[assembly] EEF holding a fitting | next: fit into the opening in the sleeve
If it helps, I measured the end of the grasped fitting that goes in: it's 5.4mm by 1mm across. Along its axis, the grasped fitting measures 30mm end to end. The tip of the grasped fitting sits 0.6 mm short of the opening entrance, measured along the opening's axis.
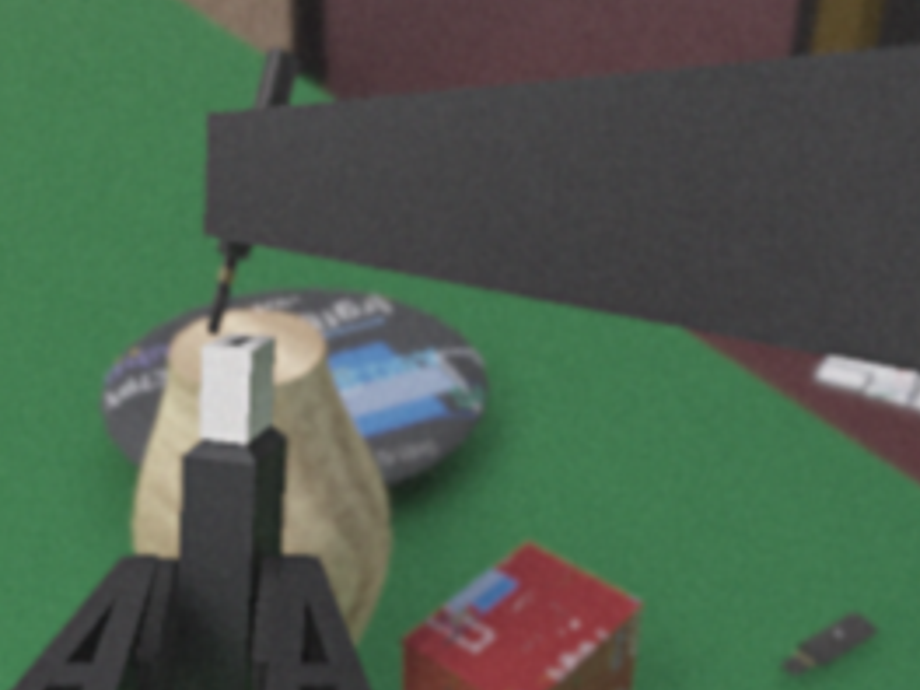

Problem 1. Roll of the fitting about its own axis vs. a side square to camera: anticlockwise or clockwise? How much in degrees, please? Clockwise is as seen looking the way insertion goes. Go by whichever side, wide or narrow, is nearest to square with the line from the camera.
Unclear from this view: probably between 15 deg clockwise and 16 deg anticlockwise. A closer look or another angle would help.
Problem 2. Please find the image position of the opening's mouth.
(241, 341)
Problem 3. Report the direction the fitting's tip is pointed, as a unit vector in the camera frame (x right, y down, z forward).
[-0.25, 0.97, 0.01]
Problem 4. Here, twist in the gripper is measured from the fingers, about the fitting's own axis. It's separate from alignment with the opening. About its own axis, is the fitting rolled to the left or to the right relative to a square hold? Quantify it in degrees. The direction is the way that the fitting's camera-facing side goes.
Can't tell exactly from this view: somewhere between 7 deg left and 25 deg right. I'd look again from closer, or from another side.
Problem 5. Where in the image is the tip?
(211, 335)
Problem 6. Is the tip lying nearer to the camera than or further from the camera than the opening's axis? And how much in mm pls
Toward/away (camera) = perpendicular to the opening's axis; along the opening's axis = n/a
0.5 mm nearer
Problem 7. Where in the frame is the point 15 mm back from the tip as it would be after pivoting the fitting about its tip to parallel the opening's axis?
(217, 189)
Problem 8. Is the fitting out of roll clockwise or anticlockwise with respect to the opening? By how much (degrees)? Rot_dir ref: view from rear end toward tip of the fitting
Hard to tell from this view: somewhere between 11 deg clockwise and 21 deg anticlockwise. A closer look or another angle would help.
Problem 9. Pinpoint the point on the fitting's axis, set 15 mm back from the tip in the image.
(248, 195)
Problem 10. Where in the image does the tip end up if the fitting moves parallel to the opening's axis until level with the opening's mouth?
(211, 340)
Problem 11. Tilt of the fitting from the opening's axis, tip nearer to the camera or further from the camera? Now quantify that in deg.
11 deg nearer
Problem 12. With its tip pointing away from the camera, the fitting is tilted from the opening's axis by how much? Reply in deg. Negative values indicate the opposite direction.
-11
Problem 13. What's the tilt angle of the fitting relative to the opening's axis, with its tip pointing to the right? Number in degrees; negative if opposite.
-12
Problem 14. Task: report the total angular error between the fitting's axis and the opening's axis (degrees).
16
